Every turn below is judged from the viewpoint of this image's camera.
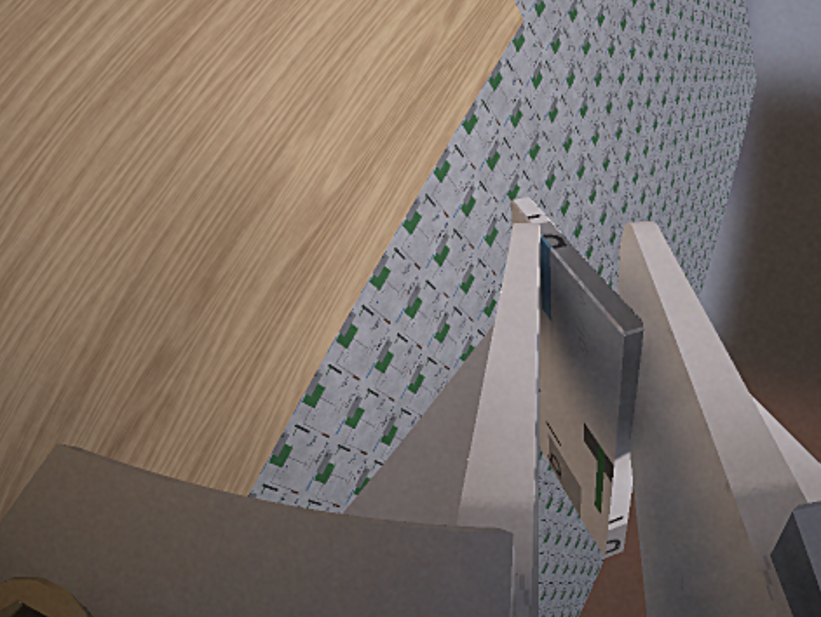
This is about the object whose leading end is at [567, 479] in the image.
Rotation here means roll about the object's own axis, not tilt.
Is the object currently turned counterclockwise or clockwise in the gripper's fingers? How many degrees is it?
Counterclockwise, 22 degrees
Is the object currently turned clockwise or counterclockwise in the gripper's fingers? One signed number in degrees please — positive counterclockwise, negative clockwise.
22
